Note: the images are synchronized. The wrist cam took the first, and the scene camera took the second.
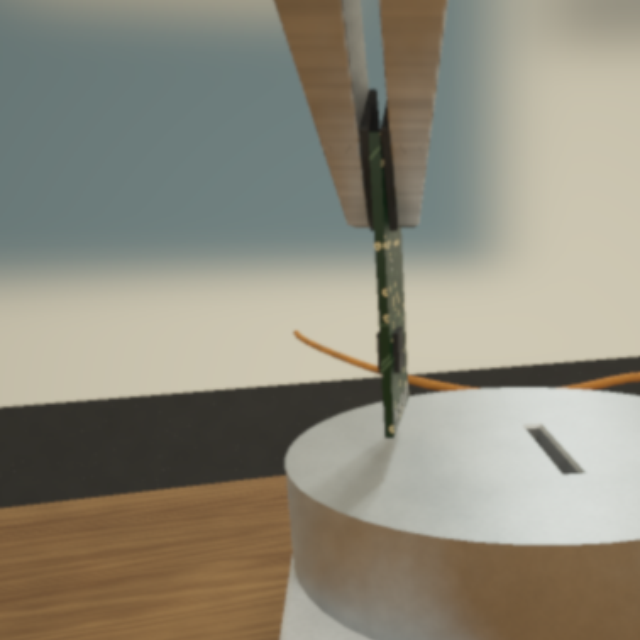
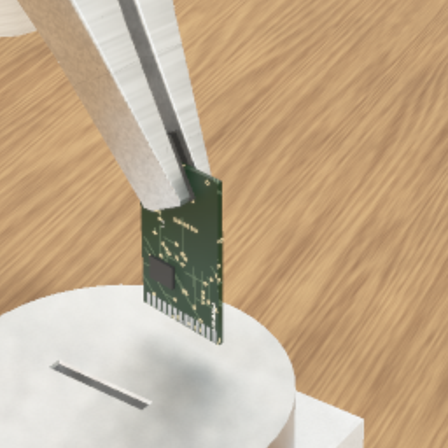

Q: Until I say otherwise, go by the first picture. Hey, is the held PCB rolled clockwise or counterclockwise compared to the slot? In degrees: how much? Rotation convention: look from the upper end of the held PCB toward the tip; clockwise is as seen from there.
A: 9° clockwise

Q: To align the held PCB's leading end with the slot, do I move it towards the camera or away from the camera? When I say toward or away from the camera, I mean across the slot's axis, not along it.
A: Towards

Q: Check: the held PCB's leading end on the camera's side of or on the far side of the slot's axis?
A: Far side

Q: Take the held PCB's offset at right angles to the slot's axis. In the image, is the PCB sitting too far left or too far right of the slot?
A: Left

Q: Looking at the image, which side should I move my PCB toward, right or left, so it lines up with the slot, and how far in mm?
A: Right, 27.6 mm

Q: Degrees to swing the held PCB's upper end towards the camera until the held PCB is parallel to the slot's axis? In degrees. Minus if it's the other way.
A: 1

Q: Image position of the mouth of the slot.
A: (550, 446)

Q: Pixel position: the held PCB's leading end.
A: (397, 416)

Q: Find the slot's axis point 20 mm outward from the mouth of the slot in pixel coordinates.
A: (553, 336)

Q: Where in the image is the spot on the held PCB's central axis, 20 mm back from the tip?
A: (392, 305)

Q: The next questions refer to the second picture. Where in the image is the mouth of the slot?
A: (99, 384)

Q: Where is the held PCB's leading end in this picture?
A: (182, 322)

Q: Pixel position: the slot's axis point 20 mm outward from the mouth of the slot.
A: (94, 317)

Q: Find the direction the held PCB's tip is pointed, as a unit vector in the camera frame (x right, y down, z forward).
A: [0.05, 0.88, 0.47]

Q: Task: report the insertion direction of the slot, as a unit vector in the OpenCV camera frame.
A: [0.06, 0.88, 0.47]

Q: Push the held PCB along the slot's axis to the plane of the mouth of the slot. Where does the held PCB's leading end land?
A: (183, 339)

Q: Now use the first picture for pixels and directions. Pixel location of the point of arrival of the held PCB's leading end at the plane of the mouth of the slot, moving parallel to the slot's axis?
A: (399, 445)

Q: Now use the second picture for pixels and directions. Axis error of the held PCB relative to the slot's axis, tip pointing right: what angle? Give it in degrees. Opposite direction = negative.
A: -1

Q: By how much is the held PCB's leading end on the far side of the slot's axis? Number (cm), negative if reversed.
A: 1.72

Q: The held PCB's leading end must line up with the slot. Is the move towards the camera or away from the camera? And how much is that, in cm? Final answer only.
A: 1.72 cm towards
